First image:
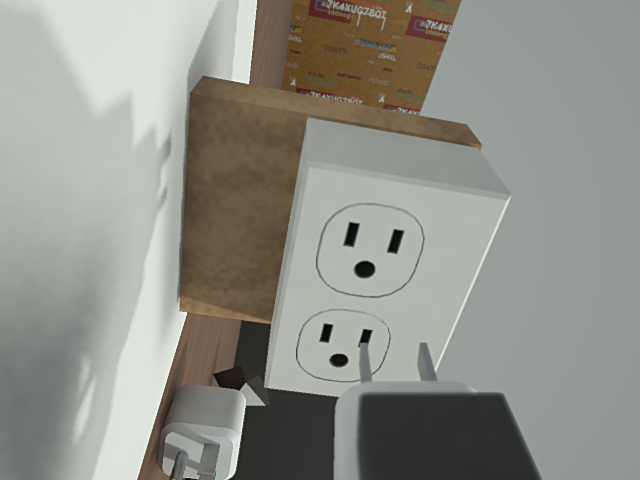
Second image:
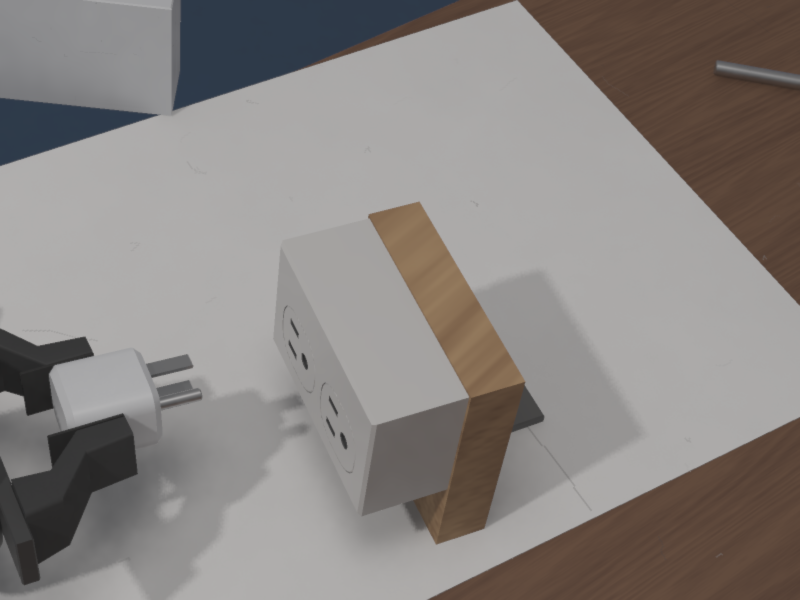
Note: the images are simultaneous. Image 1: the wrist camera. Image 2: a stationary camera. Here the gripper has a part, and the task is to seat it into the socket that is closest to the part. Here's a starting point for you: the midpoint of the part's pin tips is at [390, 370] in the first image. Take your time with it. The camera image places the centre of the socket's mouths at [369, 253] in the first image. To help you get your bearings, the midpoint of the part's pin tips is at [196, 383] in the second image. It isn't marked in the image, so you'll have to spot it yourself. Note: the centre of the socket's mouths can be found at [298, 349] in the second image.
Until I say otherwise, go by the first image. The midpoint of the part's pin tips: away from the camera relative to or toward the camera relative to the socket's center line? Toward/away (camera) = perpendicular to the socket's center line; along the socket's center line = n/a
Away
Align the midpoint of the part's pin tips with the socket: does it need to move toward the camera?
Yes
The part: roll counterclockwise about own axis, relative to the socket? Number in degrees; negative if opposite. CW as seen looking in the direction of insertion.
10.5
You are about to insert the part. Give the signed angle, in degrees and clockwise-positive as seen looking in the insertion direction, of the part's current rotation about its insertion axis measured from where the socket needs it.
-10.5°
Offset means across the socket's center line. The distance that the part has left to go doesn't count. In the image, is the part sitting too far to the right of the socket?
Yes
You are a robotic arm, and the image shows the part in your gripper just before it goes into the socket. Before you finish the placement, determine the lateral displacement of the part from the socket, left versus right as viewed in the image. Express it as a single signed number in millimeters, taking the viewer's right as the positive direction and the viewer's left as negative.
+1 mm
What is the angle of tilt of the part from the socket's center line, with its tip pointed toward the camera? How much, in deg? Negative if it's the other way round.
-1.9
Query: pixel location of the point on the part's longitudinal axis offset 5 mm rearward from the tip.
[393, 387]
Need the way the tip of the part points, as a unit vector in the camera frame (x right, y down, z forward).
[-0.01, -0.50, 0.87]
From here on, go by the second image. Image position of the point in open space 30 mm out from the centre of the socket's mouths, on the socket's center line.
[221, 370]
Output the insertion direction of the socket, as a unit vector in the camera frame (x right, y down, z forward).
[0.91, -0.25, 0.34]
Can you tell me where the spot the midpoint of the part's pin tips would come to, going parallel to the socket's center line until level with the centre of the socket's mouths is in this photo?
[302, 353]
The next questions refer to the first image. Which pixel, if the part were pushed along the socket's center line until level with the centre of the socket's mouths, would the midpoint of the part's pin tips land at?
[373, 264]
